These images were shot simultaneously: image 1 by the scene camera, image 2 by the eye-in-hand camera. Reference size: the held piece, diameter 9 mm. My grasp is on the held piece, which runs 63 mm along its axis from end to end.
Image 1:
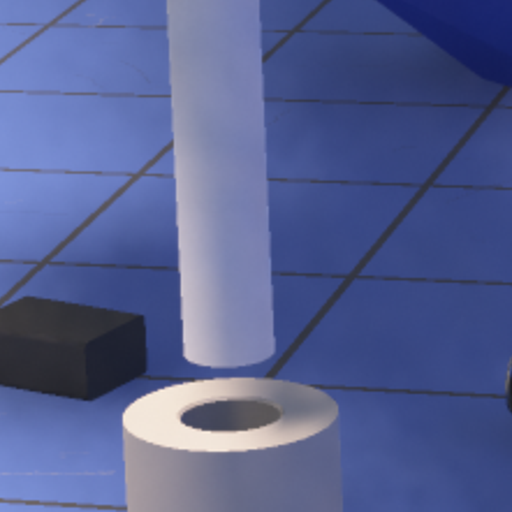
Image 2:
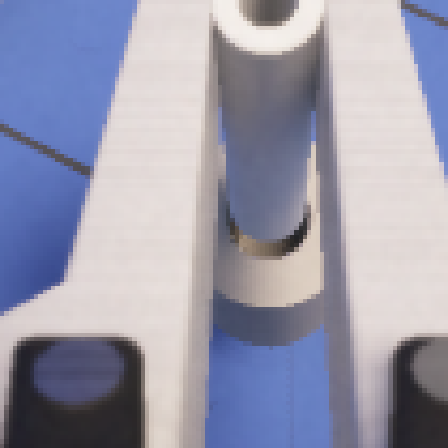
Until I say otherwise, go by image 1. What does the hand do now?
It's lined up and straight, so guide it straight in.
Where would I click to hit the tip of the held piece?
[229, 352]
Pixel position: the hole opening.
[230, 413]
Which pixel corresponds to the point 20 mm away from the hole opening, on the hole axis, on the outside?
[221, 220]
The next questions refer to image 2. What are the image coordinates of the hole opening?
[269, 216]
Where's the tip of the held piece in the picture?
[267, 203]
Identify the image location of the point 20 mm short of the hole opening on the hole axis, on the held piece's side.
[269, 171]
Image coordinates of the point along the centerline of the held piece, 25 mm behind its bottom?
[267, 140]
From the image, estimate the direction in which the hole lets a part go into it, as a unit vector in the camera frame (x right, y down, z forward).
[0.00, 0.46, 0.89]
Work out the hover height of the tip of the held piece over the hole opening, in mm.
6.4 mm
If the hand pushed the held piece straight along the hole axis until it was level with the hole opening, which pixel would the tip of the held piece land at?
[267, 216]
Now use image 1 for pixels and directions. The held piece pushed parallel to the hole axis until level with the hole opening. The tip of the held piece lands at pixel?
[232, 413]
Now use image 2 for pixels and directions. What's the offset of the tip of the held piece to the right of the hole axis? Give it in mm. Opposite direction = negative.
-0.2
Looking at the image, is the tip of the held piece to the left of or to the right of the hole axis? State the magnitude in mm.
Left, 0.2 mm
